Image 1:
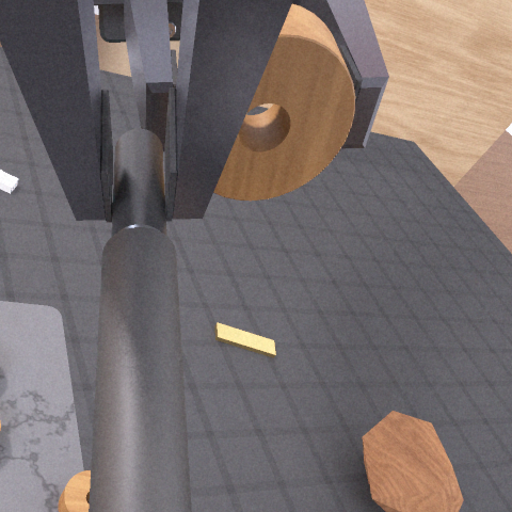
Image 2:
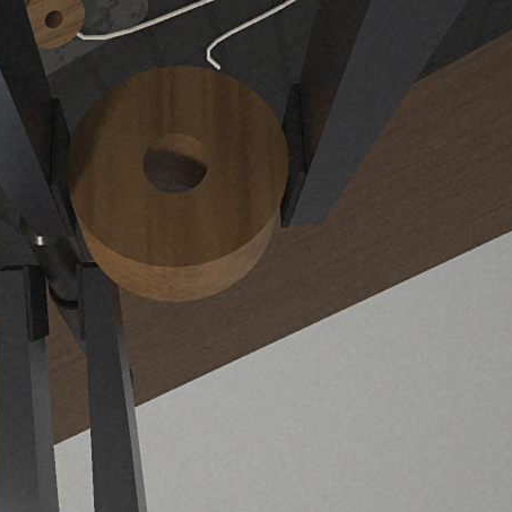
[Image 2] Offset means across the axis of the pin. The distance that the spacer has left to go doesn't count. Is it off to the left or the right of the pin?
right

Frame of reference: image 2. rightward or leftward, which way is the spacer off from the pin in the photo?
rightward

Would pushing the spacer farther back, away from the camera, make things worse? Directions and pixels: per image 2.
No

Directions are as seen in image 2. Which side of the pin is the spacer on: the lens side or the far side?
the lens side
